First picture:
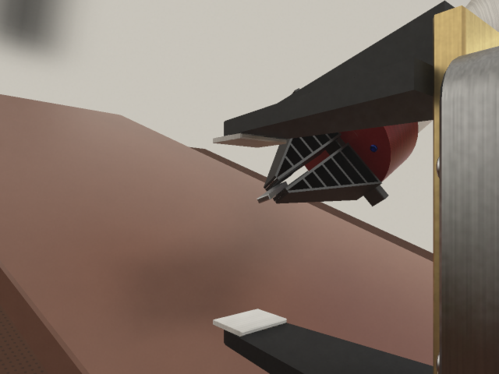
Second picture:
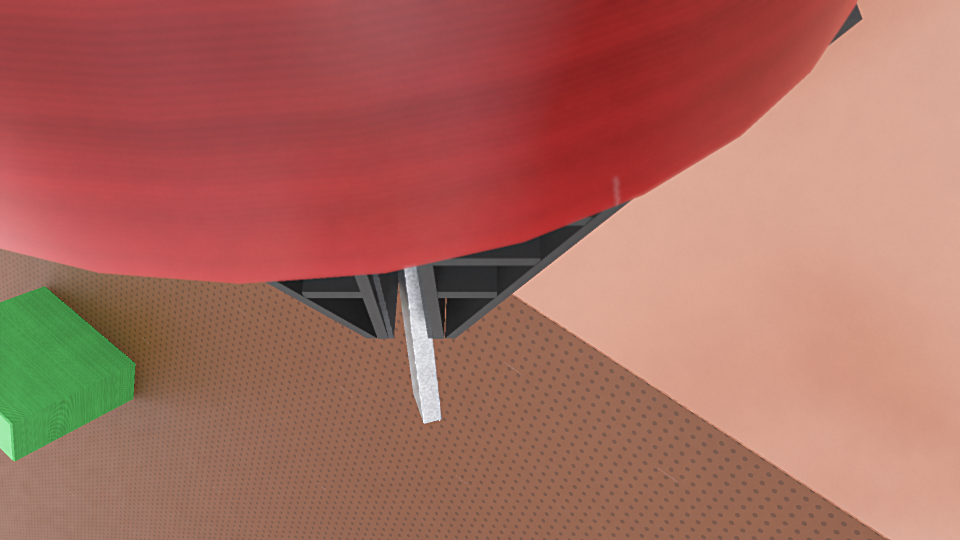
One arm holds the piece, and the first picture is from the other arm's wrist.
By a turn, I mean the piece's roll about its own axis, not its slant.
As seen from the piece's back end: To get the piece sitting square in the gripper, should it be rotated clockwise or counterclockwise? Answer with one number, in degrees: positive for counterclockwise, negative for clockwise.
-18

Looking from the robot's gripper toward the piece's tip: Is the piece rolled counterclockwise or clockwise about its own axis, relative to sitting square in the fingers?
counterclockwise

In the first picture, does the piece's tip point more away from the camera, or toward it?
toward
